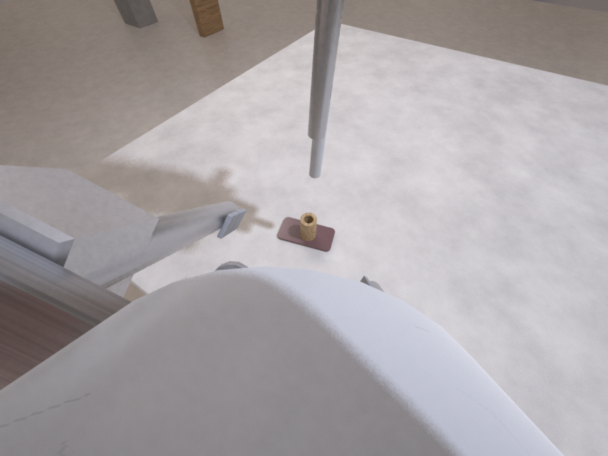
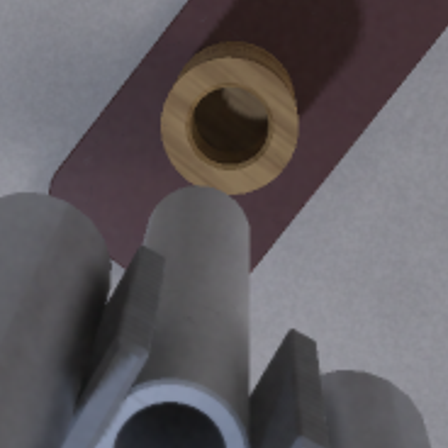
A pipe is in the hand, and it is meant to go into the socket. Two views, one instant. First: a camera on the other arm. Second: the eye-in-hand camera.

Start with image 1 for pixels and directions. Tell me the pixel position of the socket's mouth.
(308, 219)
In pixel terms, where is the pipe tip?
(314, 174)
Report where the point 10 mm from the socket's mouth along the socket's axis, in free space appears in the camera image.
(308, 213)
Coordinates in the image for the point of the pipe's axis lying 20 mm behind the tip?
(317, 155)
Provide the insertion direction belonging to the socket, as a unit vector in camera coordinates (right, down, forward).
[-0.01, 0.55, 0.83]
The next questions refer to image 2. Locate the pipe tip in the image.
(198, 236)
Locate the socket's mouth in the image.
(229, 126)
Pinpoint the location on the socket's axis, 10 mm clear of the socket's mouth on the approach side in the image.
(228, 135)
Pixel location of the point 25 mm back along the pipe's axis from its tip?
(190, 300)
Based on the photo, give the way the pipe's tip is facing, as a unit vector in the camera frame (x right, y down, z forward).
[0.02, -0.18, 0.98]
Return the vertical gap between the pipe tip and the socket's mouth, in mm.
67.1
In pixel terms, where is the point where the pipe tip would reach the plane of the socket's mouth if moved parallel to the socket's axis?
(216, 149)
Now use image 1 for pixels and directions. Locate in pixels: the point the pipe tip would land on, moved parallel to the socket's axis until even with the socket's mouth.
(311, 219)
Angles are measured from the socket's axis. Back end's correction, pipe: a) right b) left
b
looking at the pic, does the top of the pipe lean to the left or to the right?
right
